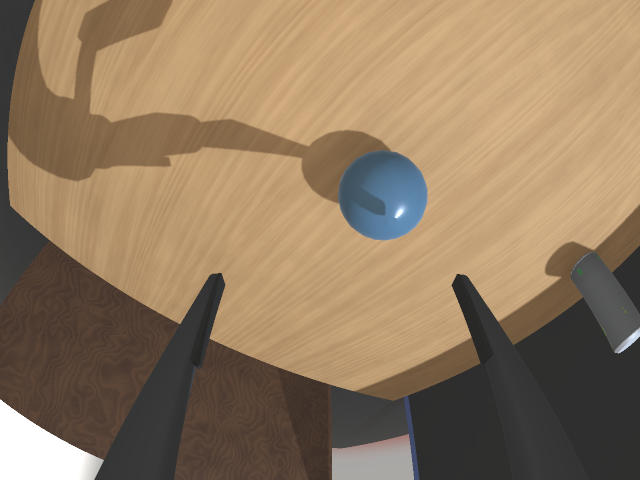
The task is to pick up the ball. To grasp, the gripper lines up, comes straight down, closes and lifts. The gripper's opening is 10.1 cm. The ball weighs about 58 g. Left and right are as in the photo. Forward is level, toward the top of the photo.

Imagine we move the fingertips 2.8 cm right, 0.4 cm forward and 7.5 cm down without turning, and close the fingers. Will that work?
Yes

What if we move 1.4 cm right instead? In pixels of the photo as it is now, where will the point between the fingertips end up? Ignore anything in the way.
(377, 281)

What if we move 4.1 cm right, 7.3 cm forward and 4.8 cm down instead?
(431, 86)

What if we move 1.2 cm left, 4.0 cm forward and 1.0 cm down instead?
(312, 181)

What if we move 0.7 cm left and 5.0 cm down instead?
(325, 214)

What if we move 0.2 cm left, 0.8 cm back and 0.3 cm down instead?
(337, 287)

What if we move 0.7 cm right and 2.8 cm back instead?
(354, 319)

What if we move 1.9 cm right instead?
(388, 280)

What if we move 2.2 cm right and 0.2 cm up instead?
(395, 284)
